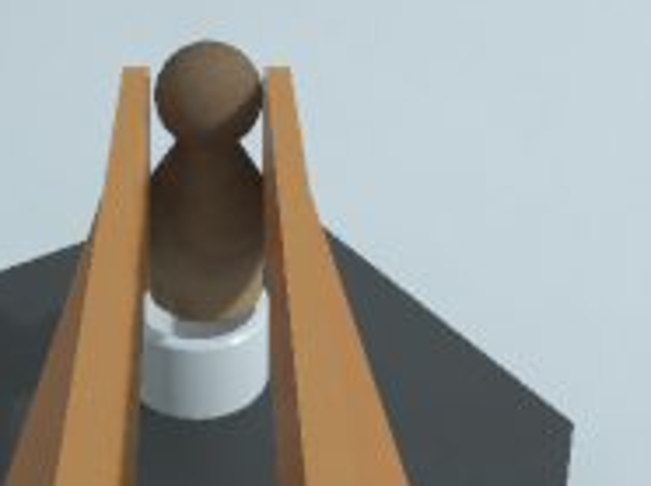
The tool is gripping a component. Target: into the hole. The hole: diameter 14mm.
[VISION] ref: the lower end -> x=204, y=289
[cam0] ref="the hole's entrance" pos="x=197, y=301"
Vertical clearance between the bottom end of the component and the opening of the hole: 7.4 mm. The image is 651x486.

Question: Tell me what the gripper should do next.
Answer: Shift the component 1 mm left and 8 mm away from the camera. Then slide it straight in.
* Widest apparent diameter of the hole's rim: 119 px
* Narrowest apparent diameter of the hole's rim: 73 px
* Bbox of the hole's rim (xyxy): [138, 266, 256, 339]
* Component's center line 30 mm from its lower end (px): x=209, y=47
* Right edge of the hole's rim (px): x=256, y=301
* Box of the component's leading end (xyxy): [152, 258, 257, 322]
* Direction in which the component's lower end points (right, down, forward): [-0.02, 0.93, 0.37]
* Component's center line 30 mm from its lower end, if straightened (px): x=204, y=48
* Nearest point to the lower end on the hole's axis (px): x=196, y=248
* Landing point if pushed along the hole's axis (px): x=204, y=344
